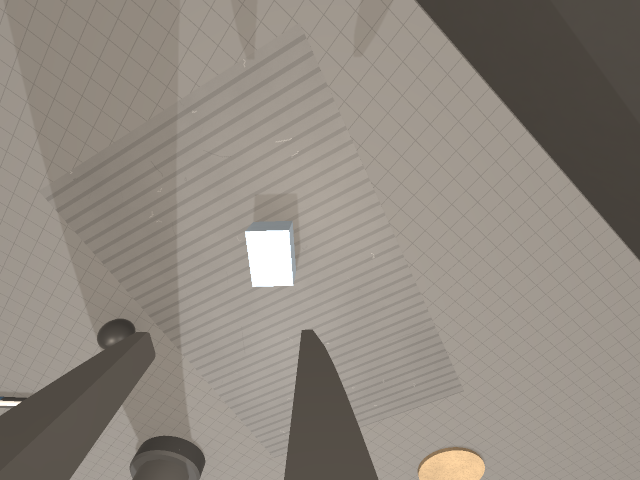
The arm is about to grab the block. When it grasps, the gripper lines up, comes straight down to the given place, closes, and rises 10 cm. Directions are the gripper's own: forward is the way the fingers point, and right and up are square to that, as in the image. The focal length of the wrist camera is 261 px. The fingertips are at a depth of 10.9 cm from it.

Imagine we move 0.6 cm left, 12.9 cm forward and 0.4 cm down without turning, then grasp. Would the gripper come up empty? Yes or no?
No

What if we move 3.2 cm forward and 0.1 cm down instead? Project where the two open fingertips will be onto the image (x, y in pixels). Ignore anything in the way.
(189, 302) and (306, 300)

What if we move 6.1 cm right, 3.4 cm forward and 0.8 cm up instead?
(302, 284) and (421, 282)

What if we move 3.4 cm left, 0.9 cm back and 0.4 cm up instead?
(48, 353) and (211, 350)
